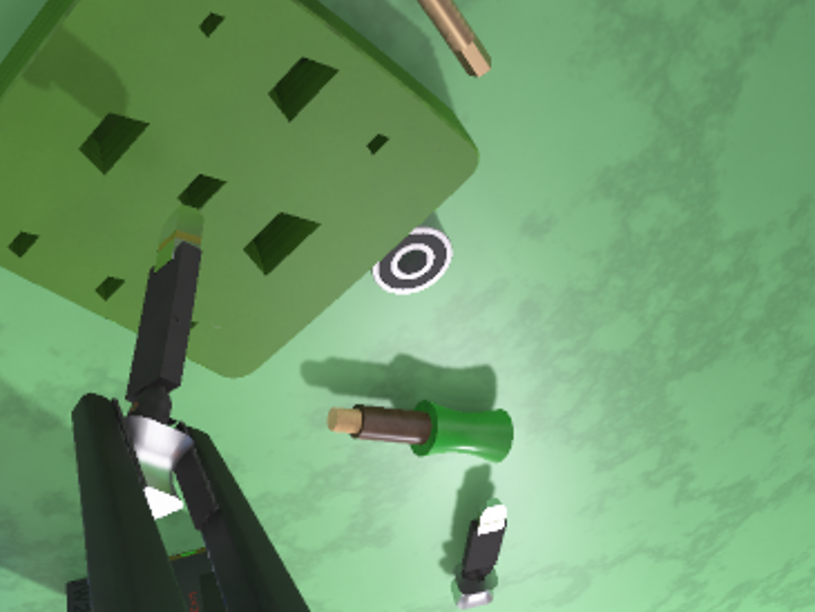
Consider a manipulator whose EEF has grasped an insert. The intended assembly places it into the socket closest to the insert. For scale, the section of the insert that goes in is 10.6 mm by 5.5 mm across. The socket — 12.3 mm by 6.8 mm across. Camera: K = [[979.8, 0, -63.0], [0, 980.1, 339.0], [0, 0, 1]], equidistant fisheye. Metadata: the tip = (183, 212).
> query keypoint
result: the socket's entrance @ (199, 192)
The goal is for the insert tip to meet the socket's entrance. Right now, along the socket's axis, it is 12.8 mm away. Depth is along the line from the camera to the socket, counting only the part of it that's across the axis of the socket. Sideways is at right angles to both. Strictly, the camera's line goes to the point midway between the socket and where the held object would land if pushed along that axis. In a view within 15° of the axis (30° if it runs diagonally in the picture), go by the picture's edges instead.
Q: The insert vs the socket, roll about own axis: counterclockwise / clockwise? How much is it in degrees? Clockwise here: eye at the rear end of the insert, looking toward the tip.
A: 8 degrees counterclockwise

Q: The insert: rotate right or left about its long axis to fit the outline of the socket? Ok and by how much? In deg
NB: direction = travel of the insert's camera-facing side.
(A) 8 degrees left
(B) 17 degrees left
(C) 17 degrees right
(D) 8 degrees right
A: D

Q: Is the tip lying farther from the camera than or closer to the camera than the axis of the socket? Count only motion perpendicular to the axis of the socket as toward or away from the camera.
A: closer

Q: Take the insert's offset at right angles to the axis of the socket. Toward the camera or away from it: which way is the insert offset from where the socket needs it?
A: Toward

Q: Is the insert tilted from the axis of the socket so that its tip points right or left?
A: right

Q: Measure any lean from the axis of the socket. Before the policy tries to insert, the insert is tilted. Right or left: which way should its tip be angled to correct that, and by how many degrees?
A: Left, 18 degrees

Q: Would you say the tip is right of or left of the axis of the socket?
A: left

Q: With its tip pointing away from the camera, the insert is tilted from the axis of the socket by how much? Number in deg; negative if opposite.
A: -10
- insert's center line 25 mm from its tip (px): (167, 306)
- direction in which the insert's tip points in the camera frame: [0.26, -0.85, 0.46]
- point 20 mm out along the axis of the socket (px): (213, 247)
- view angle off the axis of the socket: 38 degrees
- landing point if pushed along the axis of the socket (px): (174, 178)
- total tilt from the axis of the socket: 21 degrees
